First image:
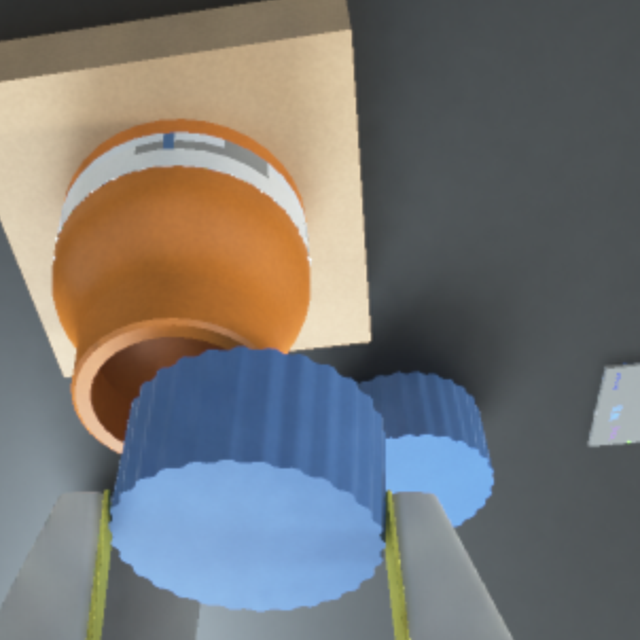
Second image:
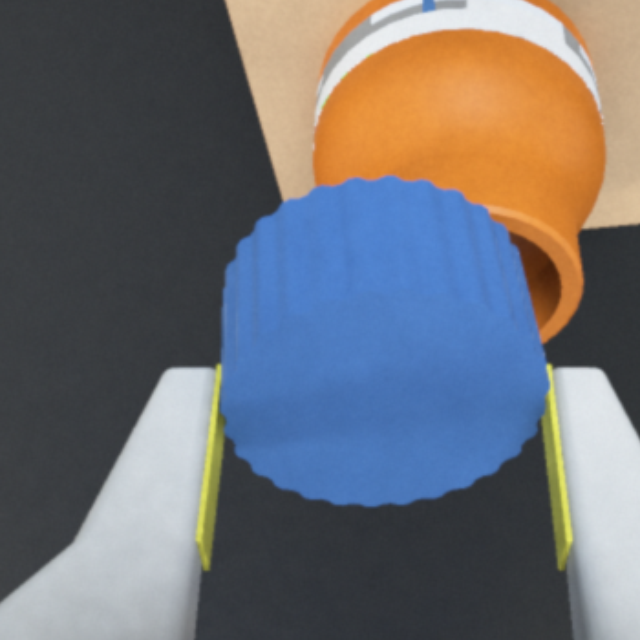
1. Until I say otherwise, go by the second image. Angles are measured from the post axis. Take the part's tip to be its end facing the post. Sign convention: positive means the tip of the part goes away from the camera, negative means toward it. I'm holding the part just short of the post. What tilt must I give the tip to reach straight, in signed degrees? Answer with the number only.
-3

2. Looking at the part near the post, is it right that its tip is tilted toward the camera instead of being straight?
No

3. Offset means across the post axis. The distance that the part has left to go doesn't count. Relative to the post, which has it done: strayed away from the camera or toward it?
toward

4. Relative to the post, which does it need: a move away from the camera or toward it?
away

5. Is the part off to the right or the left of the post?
It's off to the left.

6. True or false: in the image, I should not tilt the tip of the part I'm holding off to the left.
True
